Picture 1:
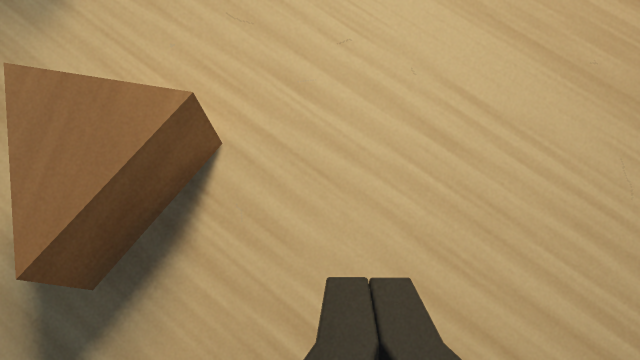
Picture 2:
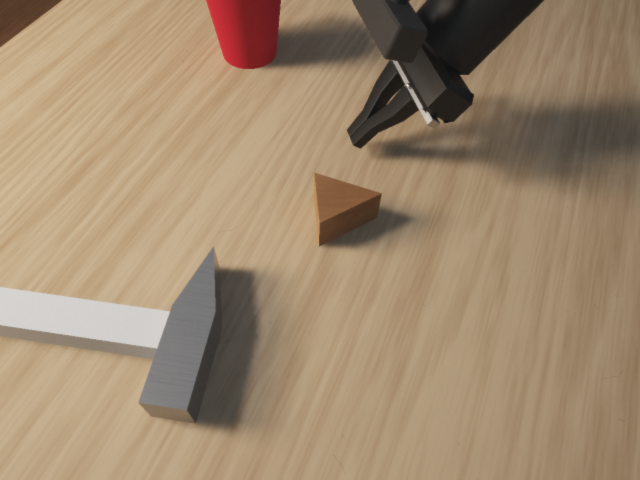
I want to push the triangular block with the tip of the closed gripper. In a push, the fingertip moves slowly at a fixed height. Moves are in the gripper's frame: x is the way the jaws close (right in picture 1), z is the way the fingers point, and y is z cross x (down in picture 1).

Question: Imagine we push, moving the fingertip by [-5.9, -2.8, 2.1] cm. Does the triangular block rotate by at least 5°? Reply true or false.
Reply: true

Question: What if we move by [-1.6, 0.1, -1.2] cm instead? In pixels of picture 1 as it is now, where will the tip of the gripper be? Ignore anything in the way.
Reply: [298, 330]
